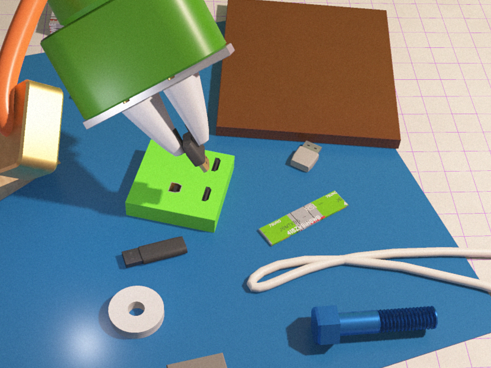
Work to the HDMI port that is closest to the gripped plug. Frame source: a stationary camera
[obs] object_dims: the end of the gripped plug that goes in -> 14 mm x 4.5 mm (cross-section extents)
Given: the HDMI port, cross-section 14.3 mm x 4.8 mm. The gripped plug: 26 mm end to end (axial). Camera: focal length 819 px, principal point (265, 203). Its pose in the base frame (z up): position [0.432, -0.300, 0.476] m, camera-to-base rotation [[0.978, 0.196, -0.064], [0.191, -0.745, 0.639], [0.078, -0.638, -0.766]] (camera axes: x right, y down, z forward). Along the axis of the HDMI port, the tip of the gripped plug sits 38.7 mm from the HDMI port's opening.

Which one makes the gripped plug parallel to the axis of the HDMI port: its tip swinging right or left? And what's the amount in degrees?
32° left
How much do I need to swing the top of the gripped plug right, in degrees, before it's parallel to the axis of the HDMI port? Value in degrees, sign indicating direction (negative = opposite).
32
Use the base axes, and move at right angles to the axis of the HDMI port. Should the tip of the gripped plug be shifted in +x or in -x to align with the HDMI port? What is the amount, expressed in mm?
0.7 mm -x
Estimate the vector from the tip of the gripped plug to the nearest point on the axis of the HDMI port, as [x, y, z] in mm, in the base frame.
[-0.7, 7.1, 0.0]
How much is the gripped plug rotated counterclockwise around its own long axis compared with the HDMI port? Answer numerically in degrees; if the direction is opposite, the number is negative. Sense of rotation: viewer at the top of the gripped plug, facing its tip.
18
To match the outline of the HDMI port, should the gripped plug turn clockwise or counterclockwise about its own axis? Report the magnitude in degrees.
18° clockwise
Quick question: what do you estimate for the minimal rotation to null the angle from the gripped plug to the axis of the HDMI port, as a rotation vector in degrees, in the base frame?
[1, 33, 0]
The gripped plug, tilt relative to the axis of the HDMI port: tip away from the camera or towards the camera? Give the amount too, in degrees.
9° towards
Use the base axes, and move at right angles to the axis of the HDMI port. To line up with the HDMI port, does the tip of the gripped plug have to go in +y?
Yes
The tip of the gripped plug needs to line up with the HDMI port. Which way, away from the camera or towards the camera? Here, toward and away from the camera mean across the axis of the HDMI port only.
Away
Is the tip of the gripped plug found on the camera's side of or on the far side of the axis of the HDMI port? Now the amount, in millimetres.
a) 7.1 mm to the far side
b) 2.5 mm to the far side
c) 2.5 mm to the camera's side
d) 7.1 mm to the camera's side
d
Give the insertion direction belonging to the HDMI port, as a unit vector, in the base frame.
[0.00, 0.00, -1.00]
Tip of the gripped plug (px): (206, 165)
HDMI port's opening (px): (206, 194)
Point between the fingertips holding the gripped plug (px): (192, 148)
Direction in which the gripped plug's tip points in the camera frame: [0.47, 0.65, 0.60]
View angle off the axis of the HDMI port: 40°
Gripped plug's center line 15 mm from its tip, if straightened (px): (207, 150)
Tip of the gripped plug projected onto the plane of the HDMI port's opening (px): (205, 201)
